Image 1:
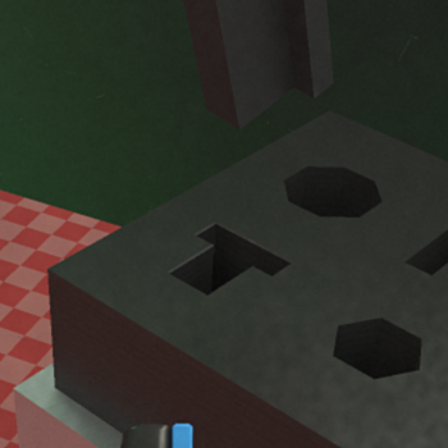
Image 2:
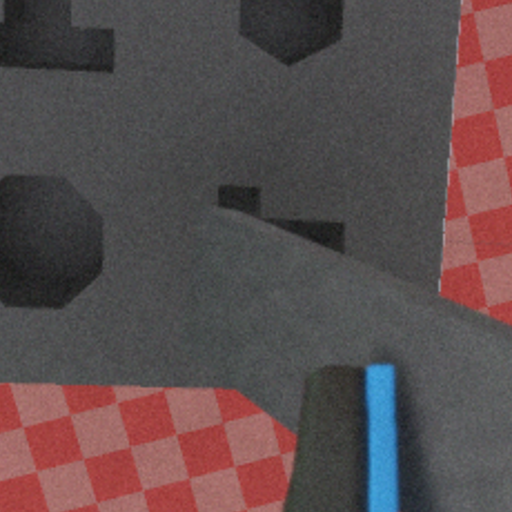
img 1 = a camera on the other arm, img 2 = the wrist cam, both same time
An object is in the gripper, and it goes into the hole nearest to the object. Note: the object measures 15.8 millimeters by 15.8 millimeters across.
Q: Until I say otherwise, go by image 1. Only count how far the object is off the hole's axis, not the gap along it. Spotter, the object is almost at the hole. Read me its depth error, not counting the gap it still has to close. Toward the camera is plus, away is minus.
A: -2.9 mm
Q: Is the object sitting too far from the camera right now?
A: Yes
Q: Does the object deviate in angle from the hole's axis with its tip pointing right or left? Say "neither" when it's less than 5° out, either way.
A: Right
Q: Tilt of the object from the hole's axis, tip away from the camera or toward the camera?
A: Away
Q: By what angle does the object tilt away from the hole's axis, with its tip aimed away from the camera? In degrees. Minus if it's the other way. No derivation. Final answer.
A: 15
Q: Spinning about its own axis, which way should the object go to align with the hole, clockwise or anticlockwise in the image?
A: It should go anticlockwise.
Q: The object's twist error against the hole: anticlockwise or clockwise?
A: The twist error is clockwise.
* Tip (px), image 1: x=260, y=93
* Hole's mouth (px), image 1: x=221, y=261
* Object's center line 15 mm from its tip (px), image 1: x=247, y=11
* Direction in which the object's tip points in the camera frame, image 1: [0.15, 0.55, 0.82]
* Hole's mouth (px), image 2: x=280, y=252
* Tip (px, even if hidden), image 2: x=254, y=282
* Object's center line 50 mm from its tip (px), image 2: x=480, y=404
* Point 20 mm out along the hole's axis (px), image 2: x=290, y=280
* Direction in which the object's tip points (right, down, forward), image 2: [-0.42, -0.21, 0.88]
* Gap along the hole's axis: 29.8 mm
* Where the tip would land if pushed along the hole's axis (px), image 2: x=244, y=239
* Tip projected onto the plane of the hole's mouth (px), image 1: x=246, y=254
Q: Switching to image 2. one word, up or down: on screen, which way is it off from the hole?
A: up
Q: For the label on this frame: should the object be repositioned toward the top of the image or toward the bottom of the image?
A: Bottom
